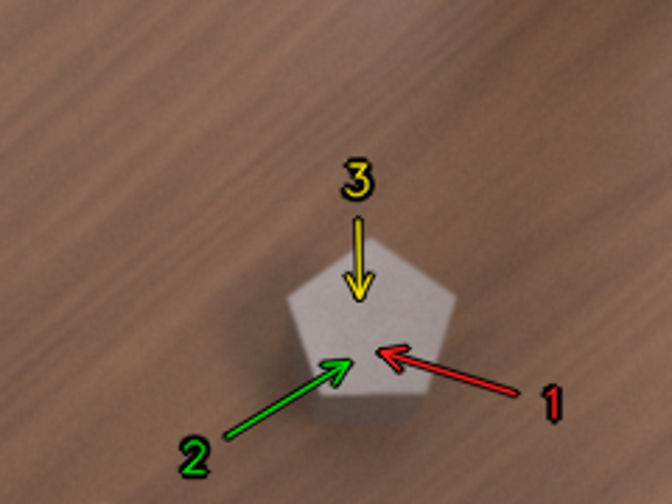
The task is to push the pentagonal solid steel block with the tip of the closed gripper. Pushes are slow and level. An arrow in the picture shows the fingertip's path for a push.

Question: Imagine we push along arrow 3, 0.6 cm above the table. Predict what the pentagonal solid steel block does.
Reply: It slides along with almost no turn.
